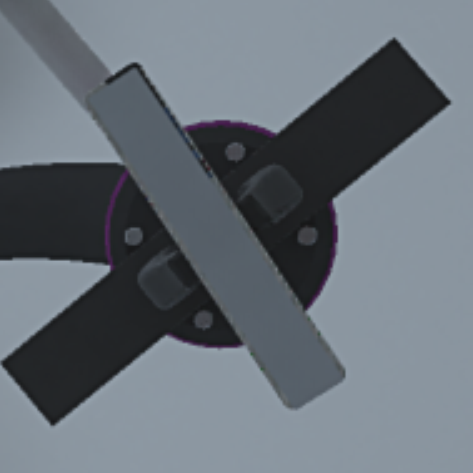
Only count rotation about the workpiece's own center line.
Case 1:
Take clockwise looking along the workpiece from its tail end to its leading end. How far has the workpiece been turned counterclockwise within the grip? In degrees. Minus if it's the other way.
7
